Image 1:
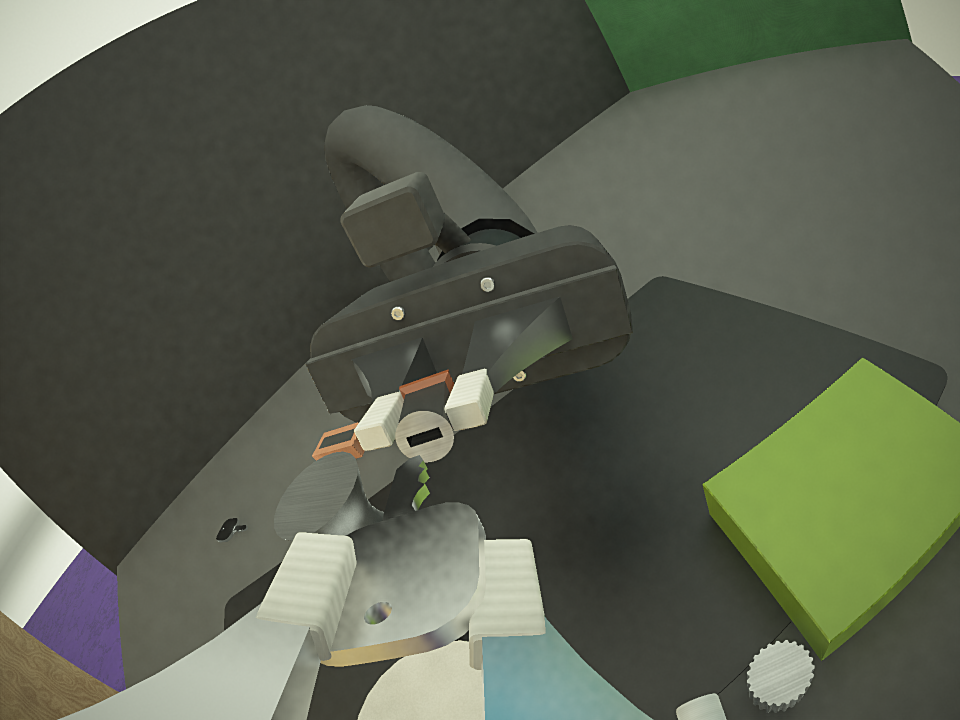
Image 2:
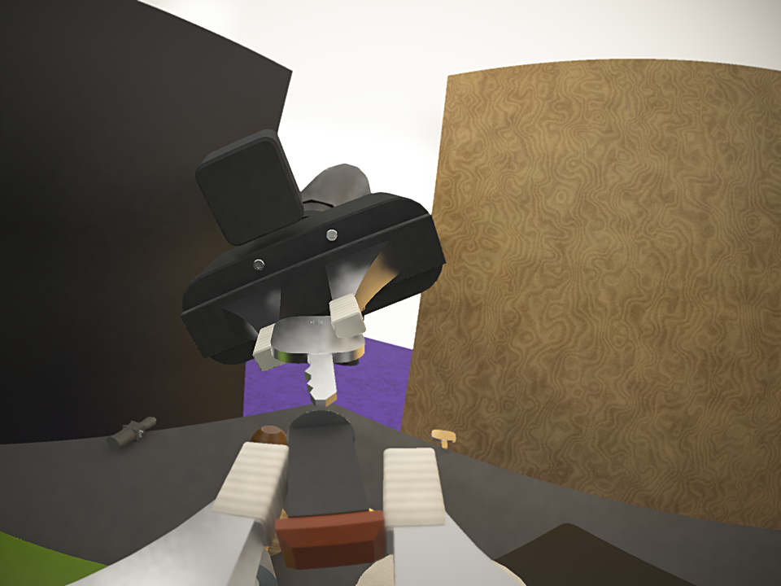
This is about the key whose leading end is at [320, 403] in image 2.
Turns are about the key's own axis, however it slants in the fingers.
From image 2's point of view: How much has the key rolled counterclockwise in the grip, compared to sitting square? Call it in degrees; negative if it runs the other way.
-22
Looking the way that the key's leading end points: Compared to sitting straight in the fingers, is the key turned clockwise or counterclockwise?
counterclockwise
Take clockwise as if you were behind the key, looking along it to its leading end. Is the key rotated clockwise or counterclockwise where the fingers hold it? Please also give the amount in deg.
counterclockwise, 22°
